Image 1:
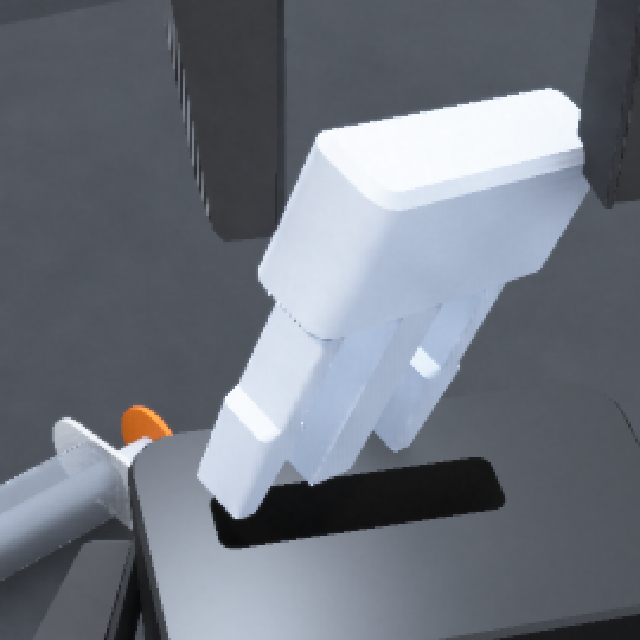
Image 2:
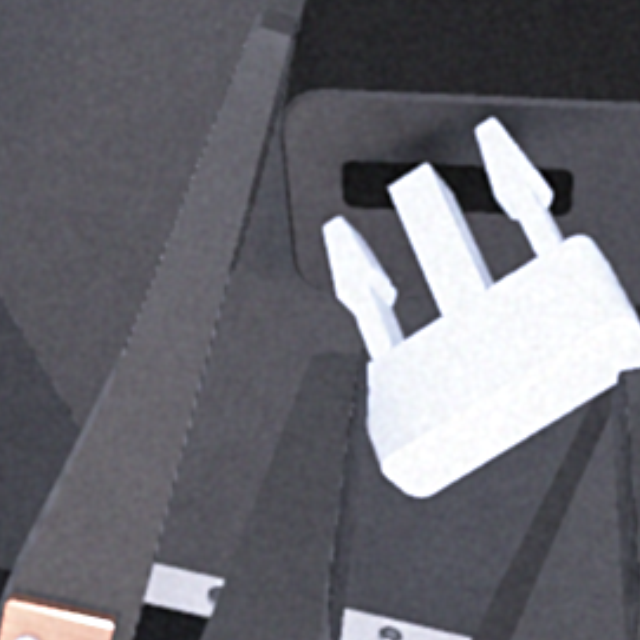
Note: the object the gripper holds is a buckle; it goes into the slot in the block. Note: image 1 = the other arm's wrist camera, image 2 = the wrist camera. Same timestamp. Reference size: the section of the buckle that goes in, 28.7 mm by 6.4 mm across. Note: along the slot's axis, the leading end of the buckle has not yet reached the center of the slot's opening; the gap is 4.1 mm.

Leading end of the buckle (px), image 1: (309, 458)
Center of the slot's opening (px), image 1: (359, 501)
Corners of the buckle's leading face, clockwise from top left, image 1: (194, 474), (372, 404), (411, 445), (236, 521)
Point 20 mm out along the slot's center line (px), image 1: (370, 353)
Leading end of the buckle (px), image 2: (419, 187)
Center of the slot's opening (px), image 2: (457, 188)
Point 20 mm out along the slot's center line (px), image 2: (451, 289)
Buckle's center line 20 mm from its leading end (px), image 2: (466, 294)
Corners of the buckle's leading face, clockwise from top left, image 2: (321, 227), (493, 117), (516, 148), (348, 255)
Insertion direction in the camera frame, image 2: [-0.02, -0.73, 0.68]
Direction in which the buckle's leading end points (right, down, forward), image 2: [-0.34, -0.74, 0.58]
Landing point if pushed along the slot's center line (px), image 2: (421, 168)
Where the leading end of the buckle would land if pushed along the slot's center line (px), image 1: (308, 486)
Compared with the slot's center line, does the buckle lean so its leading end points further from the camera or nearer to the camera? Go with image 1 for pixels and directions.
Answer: Nearer
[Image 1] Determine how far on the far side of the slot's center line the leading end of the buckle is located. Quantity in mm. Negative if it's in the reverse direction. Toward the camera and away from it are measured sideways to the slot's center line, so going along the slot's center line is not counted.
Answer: 1.7
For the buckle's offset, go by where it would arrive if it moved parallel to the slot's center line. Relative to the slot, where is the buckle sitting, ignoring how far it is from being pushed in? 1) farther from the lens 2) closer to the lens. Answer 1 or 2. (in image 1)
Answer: 1
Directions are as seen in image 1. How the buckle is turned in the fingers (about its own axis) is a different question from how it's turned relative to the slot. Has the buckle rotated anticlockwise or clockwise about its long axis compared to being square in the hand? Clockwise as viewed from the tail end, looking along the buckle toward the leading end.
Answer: Anticlockwise
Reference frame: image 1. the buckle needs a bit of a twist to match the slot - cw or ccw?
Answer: cw
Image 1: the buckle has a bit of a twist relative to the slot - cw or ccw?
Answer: ccw
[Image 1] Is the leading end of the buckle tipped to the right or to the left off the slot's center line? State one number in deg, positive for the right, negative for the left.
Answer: -19
